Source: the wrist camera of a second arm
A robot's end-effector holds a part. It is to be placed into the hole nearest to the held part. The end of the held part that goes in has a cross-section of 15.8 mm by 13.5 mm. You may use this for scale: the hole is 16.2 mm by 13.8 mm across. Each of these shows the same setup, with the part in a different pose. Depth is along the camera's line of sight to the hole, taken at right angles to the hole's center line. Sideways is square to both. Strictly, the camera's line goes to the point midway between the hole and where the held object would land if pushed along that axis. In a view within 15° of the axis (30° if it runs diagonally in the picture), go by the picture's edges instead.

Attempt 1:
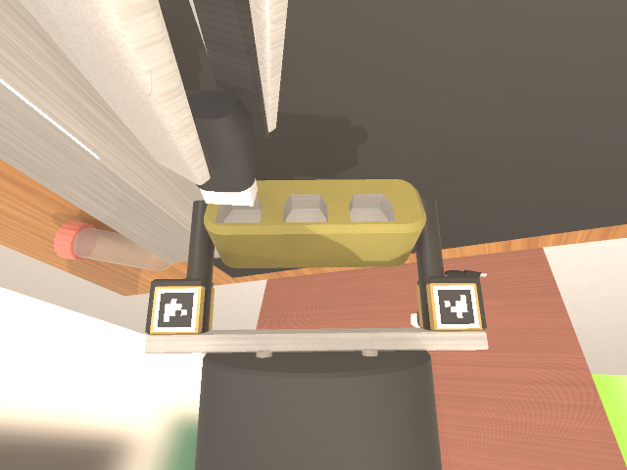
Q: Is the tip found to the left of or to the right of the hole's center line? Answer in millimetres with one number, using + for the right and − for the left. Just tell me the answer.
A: 0
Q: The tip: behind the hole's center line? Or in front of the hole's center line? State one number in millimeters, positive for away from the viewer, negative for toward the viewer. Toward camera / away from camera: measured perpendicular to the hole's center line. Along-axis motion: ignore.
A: 0
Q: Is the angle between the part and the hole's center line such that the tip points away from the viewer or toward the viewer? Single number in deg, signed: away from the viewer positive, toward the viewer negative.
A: 0
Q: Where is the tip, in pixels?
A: [234, 191]

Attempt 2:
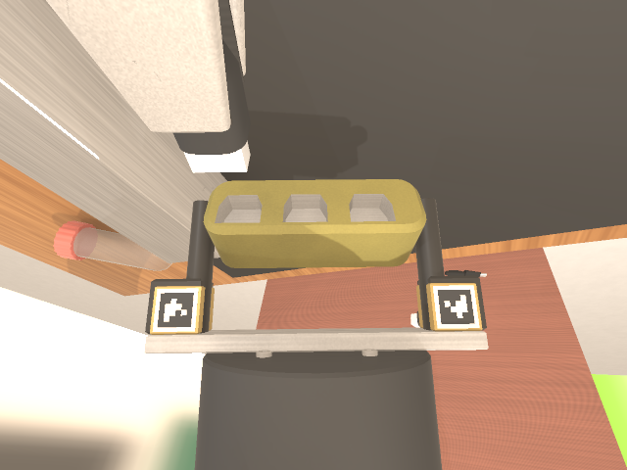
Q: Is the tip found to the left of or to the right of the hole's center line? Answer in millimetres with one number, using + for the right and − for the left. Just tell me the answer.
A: 0
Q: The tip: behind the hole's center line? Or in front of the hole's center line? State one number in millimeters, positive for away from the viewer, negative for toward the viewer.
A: 0
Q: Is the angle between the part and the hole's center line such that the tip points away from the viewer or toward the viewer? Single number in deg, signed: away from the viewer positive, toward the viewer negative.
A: 0
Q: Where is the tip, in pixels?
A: [224, 158]

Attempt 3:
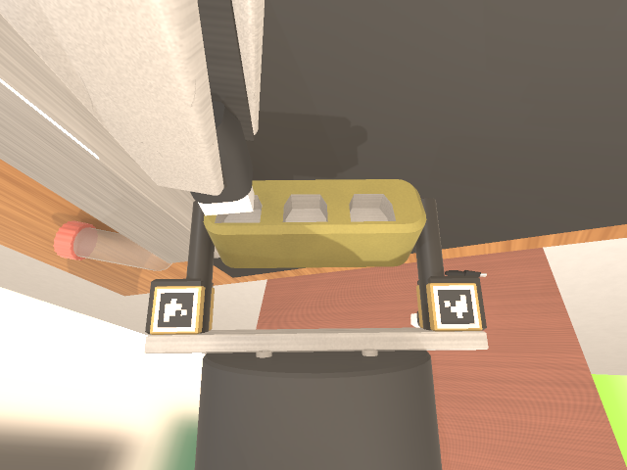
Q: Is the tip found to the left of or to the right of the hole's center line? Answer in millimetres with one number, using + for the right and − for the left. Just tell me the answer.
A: -2
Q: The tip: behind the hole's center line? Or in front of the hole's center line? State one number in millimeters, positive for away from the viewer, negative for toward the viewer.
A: -2
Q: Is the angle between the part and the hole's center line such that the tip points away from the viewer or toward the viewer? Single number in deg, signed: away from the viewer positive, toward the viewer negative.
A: 0
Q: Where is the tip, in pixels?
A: [231, 199]

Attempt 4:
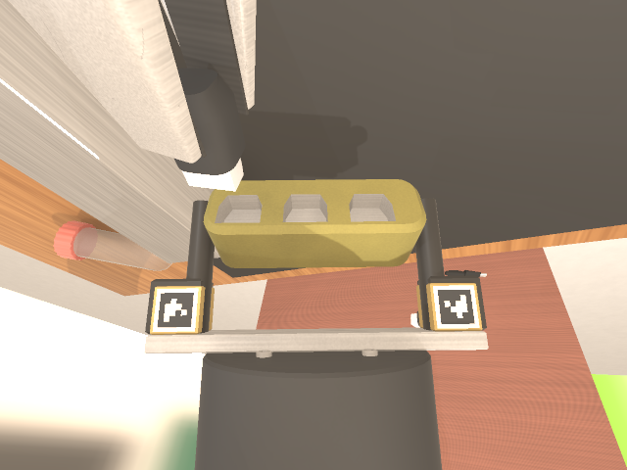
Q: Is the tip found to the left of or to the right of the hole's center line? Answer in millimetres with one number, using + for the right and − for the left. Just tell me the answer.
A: -3
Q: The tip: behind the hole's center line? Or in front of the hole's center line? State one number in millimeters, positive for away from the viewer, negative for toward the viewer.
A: 4
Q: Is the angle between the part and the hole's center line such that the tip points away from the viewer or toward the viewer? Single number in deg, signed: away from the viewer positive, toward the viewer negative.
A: 0
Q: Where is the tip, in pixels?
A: [220, 175]
